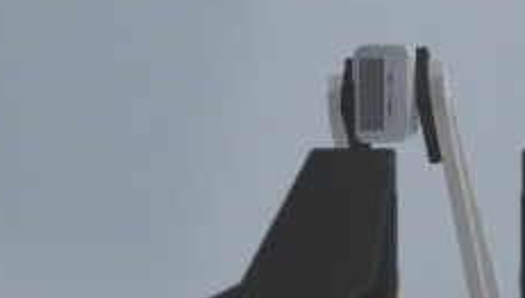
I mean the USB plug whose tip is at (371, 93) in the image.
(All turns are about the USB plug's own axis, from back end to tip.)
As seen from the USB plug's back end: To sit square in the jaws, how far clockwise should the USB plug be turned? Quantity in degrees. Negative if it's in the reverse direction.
+7
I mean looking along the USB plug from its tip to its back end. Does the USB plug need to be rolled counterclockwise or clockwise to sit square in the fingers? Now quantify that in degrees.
counterclockwise, 7°
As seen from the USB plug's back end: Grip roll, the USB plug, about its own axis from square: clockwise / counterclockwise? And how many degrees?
counterclockwise, 7°
